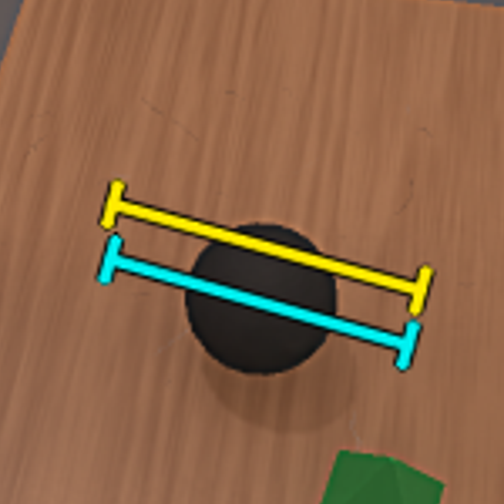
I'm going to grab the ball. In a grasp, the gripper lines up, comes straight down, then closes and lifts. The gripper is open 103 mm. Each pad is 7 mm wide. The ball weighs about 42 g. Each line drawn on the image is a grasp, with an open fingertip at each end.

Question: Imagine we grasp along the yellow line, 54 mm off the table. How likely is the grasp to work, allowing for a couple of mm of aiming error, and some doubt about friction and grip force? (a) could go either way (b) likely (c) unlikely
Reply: c
